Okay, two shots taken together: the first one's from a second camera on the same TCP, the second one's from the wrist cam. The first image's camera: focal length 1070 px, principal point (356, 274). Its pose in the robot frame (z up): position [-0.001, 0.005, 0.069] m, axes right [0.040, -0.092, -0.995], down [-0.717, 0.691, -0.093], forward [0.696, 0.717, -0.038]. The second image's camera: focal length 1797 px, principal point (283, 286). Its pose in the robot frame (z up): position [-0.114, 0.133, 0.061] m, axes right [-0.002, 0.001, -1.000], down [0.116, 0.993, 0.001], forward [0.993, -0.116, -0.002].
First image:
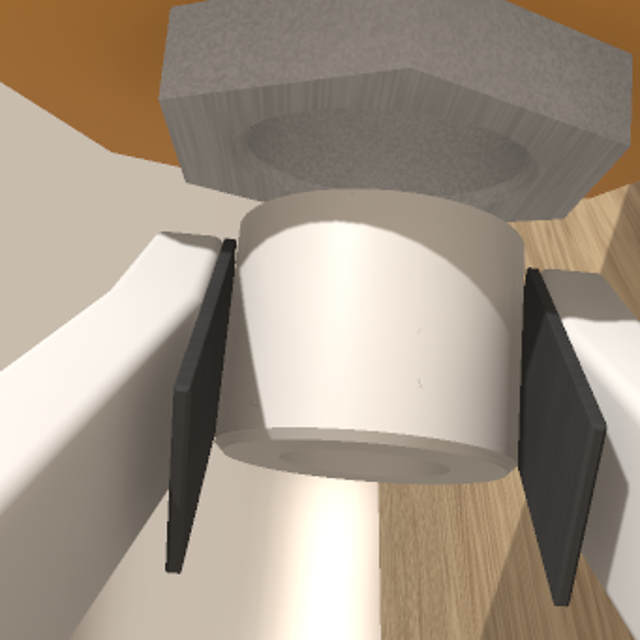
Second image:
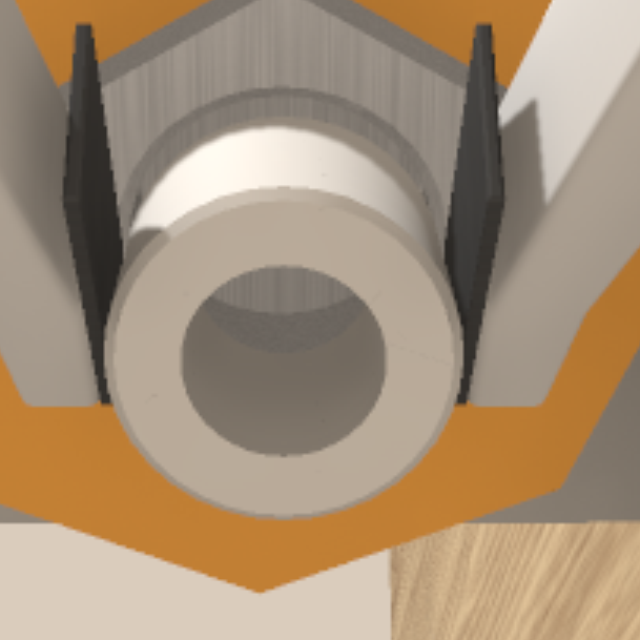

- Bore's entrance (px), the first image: (385, 166)
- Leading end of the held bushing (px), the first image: (381, 243)
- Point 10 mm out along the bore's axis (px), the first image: (379, 235)
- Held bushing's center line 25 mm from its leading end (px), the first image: (367, 427)
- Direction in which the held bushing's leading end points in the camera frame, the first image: [0.08, -0.95, 0.30]
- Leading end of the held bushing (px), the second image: (283, 270)
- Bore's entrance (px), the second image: (281, 245)
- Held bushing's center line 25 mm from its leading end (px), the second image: (283, 346)
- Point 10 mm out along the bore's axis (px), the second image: (281, 278)
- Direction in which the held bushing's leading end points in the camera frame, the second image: [0.00, -0.34, 0.94]
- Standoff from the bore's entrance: 11.5 mm
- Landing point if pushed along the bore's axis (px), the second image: (283, 232)
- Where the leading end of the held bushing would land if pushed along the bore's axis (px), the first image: (387, 162)
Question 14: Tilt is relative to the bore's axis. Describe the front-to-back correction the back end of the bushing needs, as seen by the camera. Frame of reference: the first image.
Leaning away from the camera
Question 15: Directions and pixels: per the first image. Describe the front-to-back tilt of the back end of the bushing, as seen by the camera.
Leaning toward the camera
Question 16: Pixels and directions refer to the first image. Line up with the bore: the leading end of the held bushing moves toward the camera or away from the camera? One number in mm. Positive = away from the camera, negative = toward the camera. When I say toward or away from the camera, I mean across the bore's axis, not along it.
+1.8
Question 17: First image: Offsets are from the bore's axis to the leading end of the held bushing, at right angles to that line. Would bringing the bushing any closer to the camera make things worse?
Yes
